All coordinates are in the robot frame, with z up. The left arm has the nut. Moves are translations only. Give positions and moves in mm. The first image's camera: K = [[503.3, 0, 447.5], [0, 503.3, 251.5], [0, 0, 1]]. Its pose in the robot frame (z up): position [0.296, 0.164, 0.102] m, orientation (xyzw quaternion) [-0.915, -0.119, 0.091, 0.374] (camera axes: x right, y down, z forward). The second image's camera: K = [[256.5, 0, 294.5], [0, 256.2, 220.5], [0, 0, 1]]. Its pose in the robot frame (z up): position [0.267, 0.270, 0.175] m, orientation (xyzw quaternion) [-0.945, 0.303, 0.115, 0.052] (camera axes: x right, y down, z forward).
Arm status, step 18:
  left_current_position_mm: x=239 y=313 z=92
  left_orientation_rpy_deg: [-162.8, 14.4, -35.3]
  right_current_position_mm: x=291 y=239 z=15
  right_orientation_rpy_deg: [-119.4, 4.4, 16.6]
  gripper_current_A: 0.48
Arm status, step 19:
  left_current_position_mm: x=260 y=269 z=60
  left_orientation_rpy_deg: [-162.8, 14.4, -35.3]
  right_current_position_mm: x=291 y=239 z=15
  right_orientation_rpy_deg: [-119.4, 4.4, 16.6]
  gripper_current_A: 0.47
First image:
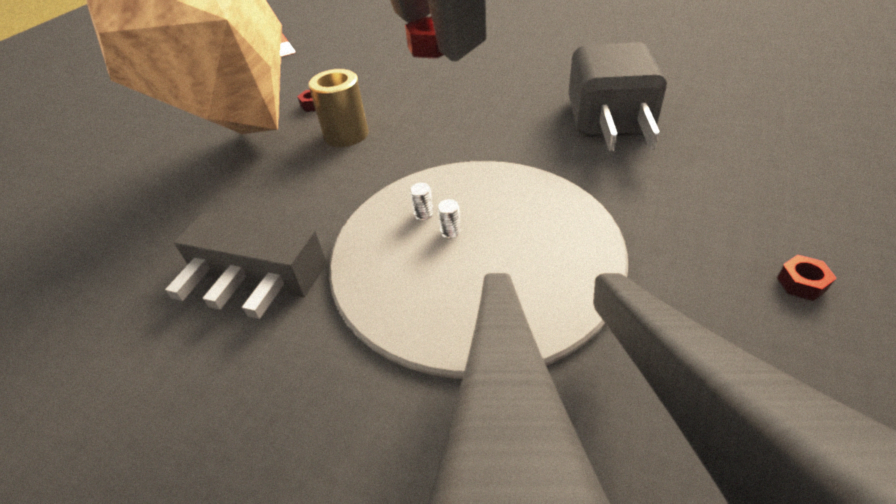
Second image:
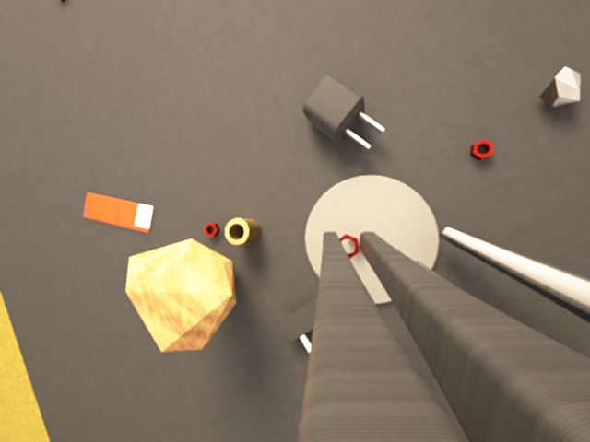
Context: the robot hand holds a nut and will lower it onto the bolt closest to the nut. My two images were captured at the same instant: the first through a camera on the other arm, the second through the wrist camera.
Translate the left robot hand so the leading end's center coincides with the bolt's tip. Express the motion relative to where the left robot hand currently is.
x=1 y=-1 z=-44
